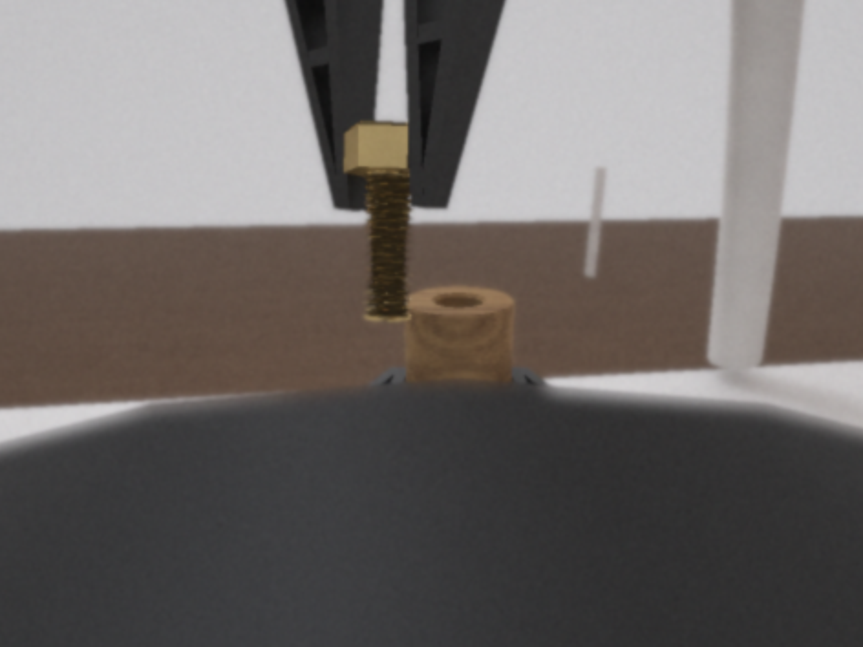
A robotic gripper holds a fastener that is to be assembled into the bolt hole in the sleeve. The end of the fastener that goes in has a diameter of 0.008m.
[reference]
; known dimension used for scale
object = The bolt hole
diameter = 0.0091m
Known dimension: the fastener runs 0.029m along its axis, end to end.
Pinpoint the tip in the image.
(387, 319)
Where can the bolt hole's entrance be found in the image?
(458, 299)
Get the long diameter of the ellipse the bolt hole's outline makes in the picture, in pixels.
48 px
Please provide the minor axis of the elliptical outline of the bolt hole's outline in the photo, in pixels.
13 px
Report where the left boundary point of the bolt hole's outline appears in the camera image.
(434, 300)
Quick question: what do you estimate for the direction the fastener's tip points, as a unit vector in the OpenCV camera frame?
[-0.04, 0.98, 0.19]
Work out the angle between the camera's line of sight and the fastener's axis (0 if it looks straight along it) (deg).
85°
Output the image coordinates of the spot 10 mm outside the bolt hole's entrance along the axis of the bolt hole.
(458, 246)
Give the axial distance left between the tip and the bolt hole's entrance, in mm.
2 mm
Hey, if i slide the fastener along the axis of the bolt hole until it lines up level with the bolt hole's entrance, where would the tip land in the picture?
(388, 328)
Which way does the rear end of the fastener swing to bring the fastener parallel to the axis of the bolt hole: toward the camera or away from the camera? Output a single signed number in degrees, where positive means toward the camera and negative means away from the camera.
13
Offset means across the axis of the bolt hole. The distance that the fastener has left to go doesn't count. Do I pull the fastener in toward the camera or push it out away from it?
Push it out away from the camera, 17 mm.
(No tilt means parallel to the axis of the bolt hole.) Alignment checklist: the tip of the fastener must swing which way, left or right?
right
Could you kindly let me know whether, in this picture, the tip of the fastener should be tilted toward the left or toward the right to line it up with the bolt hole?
The tip should be tilted toward the right.
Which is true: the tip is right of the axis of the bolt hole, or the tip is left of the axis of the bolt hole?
left
